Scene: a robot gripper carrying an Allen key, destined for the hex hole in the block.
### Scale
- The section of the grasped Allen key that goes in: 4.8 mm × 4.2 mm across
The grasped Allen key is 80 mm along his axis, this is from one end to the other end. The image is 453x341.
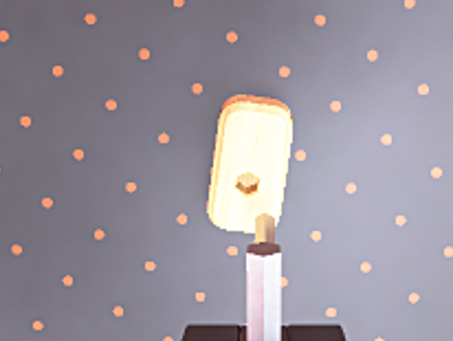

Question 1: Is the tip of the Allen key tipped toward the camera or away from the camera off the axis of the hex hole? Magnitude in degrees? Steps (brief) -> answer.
If it were straight, the Allen key would be seen about 22° from end-on
It's seen about 22° from end-on
Its back end leans 22 - 22 = 0°
Answer: 0°

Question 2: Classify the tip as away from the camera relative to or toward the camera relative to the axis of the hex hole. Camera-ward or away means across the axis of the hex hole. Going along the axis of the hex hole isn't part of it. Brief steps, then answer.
Tip at (264, 222), hex hole at (247, 184)
Gap along the axis ≈ 3.9 mm
Pushed straight in, it lands at (264, 215)
Its miss has a component of 30.9 px away from the camera
Scale that way ≈ 4.27 px/mm
Offset = 30.9 / 4.27 = 7.2 mm
Answer: Away

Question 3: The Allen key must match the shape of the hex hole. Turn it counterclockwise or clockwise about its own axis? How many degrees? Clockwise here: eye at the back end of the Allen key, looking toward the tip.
Clockwise, 8°

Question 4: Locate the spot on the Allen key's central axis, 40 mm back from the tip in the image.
(264, 307)

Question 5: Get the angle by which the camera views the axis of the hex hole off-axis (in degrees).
19°

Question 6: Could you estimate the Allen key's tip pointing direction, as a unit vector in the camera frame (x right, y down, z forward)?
[0.00, -0.22, 0.97]
